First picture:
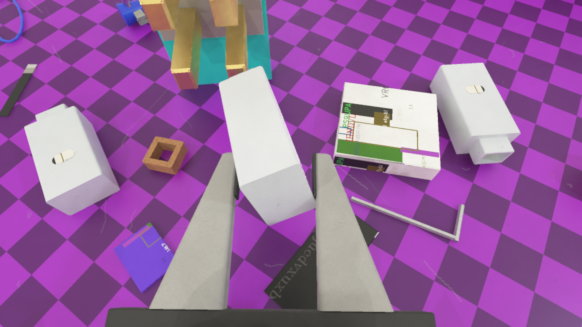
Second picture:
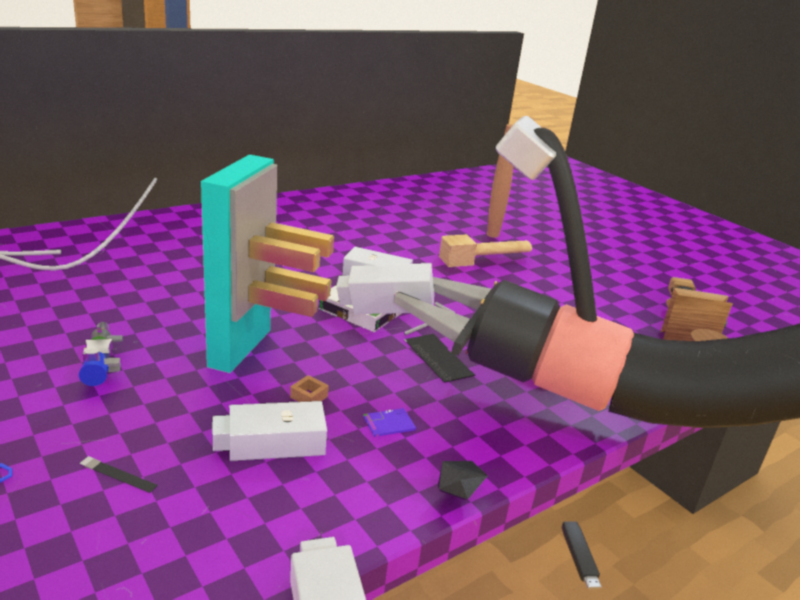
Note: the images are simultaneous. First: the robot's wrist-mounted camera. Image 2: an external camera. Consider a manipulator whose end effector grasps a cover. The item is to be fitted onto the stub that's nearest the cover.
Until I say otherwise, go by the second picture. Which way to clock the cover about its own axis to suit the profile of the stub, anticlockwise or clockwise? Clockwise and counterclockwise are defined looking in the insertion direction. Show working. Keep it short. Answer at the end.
Across its leading end, its midline runs from [337, 281] to [341, 300]
Matched to the stub, that would run from [338, 279] to [341, 301]
So it's rolled about 13° anticlockwise
Answer: Clockwise

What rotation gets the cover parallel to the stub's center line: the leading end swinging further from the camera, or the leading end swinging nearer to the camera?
Further

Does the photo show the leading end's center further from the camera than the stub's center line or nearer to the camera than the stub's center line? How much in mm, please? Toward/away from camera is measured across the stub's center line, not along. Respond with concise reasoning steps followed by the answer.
The second picture: leading end at [339, 290], stub at [329, 290]
The first picture: leading end at [248, 87], stub at [237, 77]
Let g be the gap along the axis, d the offset away from the second picture's camera, and s the offset downward in the second picture
s ≈ -1.7 mm
In the second picture it looks 7.9 mm out along the axis: 0.95 g + 0.3 d = 7.9
In the first picture it looks 5.6 mm across the axis (right is positive): 0.94 d - 0.35 s = 5.6
Solving: g = 6.6 mm, d = 5.3 mm
Answer: Further, 5.3 mm

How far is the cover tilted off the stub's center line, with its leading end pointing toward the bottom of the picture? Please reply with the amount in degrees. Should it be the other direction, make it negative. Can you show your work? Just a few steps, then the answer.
Leading end at [339, 290]
50 mm back along its center line: [402, 288]
If it were straight, that would be at [400, 304]
The difference has a component of 15.9 px toward the top of the picture
At about 1.29 px/mm, that's 15.9 / 1.29 = 12.3 mm
Its rear end leans asin(12.3 / 50) = 14° that way, so its leading end points toward the bottom of the picture
Answer: 14

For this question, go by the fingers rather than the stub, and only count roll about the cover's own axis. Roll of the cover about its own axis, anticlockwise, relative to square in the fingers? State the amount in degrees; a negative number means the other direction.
16
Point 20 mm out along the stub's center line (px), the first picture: [237, 106]
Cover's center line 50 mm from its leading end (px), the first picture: [268, 154]
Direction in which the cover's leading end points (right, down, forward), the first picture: [-0.26, -0.73, 0.63]
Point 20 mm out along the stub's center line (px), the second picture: [353, 296]
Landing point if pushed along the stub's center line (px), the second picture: [331, 288]
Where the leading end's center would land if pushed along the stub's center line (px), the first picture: [247, 77]

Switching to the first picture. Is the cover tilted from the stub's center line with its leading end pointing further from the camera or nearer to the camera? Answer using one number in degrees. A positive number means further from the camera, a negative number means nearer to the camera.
12

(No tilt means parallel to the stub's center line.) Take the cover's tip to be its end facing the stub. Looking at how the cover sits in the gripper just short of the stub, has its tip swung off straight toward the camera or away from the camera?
Its tip has swung 12° away from the camera.
